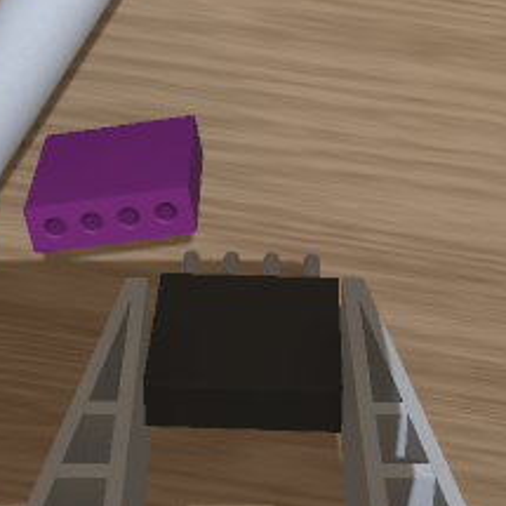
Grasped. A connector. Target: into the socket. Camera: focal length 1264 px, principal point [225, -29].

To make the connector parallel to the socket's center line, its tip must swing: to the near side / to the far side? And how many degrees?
0°
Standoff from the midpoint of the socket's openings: 9.4 mm
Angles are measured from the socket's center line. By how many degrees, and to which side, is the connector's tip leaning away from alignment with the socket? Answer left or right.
2 degrees, right
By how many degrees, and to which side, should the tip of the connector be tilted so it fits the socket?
2° to the left
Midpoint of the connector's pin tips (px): [251, 258]
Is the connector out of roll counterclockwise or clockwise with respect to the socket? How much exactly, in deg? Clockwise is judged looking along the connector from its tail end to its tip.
9° clockwise
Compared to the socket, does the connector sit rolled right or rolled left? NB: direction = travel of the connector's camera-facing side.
Right
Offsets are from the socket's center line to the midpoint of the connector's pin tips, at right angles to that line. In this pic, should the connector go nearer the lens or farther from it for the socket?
Farther
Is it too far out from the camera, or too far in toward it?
Too far in toward the camera, 3.0 mm.
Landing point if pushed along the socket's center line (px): [252, 216]
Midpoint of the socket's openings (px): [110, 220]
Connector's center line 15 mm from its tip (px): [246, 336]
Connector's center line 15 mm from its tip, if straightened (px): [250, 336]
